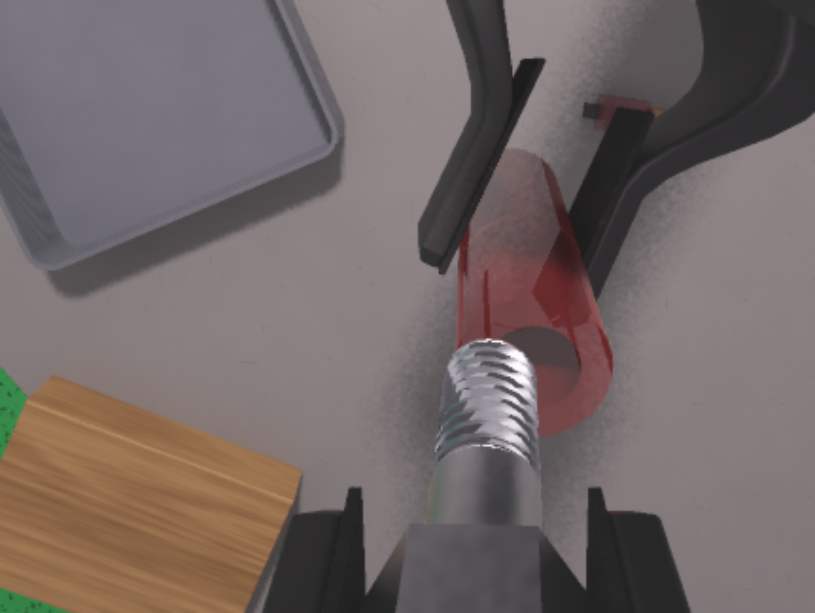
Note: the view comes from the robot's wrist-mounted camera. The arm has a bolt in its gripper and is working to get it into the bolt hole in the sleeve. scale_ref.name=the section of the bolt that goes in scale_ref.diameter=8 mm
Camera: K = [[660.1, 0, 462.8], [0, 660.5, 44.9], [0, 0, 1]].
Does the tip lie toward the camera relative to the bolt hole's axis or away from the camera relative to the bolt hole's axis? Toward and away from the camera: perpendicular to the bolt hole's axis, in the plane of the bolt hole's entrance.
Toward
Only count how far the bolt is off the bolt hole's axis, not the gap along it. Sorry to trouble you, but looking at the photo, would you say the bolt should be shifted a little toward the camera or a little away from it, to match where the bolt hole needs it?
away
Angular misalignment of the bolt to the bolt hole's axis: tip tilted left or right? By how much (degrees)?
Right, 4°
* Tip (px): (490, 375)
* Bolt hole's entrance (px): (533, 368)
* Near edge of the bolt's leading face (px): (486, 336)
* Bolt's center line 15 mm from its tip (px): (482, 538)
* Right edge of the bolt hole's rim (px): (581, 364)
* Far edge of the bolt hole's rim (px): (537, 409)
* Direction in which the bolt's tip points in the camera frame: [0.07, -0.22, 0.97]
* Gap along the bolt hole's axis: 1.3 mm
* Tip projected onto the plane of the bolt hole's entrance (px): (489, 365)
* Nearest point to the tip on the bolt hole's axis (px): (535, 378)
